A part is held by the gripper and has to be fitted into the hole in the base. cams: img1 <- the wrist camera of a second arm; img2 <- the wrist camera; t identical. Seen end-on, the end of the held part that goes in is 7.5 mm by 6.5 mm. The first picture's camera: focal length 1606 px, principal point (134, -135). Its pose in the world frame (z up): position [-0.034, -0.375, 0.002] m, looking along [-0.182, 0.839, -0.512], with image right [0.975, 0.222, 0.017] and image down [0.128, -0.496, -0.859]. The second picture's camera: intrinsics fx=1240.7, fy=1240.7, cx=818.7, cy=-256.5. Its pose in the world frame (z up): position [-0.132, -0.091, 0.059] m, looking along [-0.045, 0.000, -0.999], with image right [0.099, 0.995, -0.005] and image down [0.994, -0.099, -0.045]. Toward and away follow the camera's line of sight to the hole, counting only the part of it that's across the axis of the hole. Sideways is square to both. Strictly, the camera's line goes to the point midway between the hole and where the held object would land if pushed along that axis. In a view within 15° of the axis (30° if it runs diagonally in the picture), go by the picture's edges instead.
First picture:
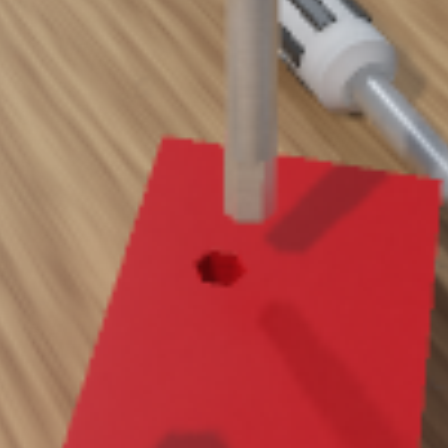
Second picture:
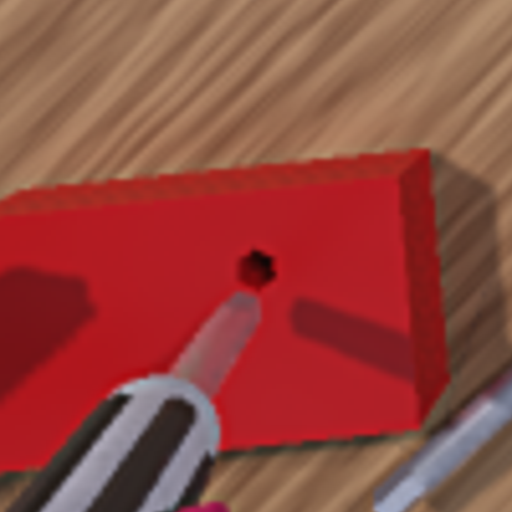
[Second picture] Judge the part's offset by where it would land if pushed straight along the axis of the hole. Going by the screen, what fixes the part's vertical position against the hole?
Bring it higher

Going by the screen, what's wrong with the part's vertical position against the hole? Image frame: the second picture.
It's low

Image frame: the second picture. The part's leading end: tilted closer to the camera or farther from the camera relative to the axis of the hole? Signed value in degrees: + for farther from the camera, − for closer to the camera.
15

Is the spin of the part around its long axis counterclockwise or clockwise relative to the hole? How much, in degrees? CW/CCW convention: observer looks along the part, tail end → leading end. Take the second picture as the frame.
counterclockwise, 8°
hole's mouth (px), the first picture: (220, 267)
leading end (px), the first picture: (249, 214)
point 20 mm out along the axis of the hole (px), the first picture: (226, 164)
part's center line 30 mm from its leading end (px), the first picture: (253, 21)
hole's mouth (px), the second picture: (256, 270)
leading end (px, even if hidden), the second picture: (241, 312)
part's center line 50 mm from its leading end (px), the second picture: (166, 420)
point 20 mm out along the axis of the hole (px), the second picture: (200, 316)
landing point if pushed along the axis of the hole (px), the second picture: (266, 290)
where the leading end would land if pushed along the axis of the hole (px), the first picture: (246, 263)

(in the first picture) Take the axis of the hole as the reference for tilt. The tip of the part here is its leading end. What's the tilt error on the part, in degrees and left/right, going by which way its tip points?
3° right
